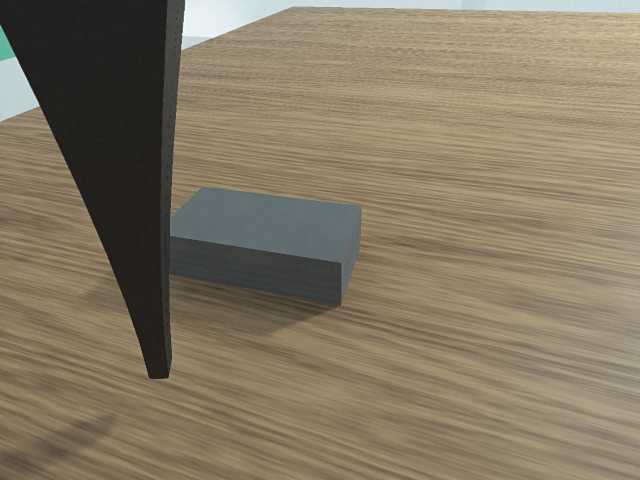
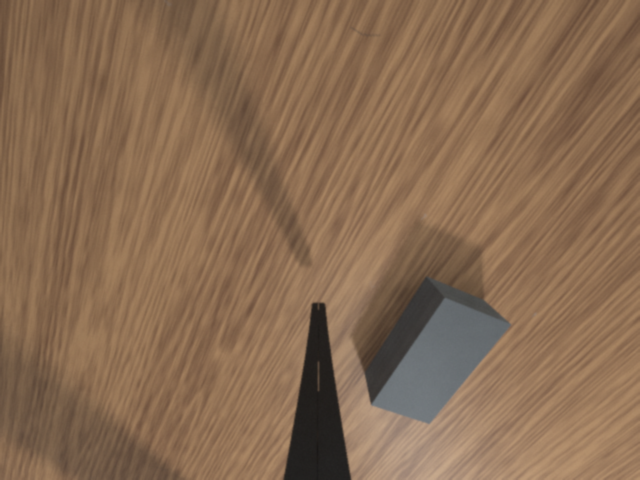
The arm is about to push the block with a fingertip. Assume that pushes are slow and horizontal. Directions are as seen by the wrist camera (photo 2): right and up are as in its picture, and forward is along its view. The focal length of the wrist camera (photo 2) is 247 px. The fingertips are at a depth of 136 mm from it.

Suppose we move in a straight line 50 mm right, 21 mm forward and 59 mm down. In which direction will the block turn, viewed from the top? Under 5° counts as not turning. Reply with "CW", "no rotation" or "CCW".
CCW
